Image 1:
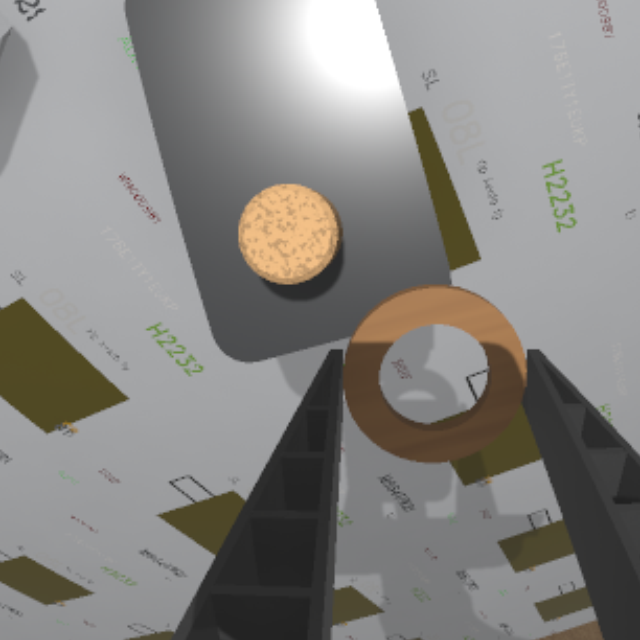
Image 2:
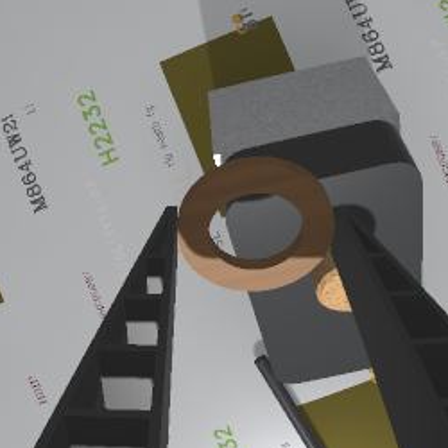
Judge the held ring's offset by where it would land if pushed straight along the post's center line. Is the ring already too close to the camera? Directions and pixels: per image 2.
Yes

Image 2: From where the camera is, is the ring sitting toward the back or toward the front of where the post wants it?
front

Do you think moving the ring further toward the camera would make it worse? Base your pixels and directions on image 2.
Yes

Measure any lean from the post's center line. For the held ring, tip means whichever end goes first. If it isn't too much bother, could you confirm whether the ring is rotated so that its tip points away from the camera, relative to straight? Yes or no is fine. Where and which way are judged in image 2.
Yes

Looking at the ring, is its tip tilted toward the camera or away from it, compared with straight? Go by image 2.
away

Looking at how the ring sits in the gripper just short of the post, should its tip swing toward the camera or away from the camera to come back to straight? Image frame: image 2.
Its tip should swing 5° toward the camera.

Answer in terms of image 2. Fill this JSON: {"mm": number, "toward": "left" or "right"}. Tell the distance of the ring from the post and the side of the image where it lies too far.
{"mm": 21.1, "toward": "left"}

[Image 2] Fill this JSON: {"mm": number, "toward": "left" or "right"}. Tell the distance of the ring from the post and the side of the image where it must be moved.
{"mm": 21.1, "toward": "right"}
